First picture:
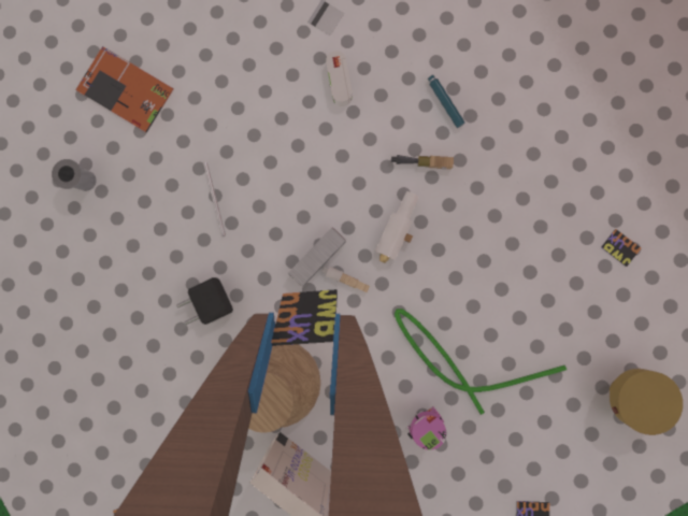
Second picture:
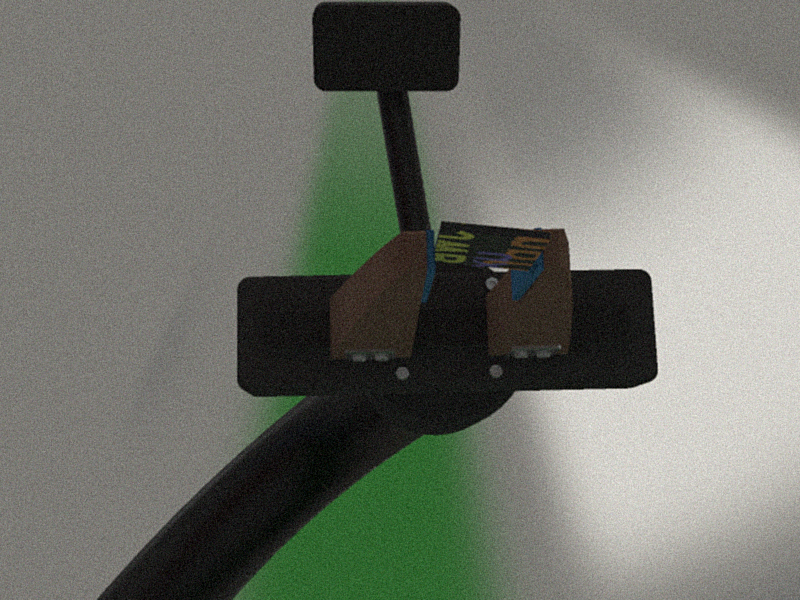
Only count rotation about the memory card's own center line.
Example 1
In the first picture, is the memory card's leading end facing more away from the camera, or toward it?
Away

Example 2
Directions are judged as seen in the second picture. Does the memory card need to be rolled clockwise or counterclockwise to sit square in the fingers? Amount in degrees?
Counterclockwise, 7 degrees

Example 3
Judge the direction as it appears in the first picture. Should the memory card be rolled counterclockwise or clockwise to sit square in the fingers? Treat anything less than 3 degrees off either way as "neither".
Clockwise
